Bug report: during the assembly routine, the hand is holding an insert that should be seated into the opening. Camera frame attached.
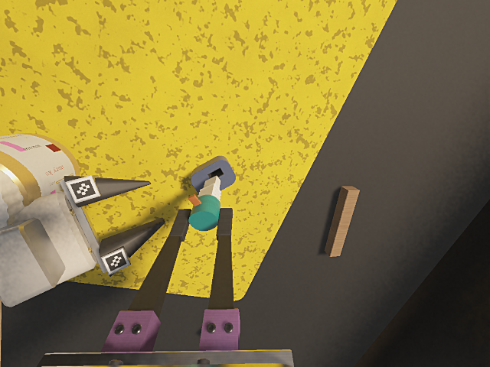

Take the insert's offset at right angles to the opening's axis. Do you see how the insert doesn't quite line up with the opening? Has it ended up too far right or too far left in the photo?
It's ended up too far left.

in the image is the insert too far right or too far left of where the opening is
too far left

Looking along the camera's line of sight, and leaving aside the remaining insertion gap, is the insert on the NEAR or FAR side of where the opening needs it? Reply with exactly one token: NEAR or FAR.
FAR

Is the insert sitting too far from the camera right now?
Yes

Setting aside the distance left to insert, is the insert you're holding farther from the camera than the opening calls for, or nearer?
Farther

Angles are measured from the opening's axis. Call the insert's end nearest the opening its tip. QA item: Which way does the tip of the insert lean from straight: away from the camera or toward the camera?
The tip leans 12° toward the camera.

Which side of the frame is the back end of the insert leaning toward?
Left

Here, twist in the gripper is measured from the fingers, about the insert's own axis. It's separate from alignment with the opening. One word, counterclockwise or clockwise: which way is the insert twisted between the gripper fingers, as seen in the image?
counterclockwise
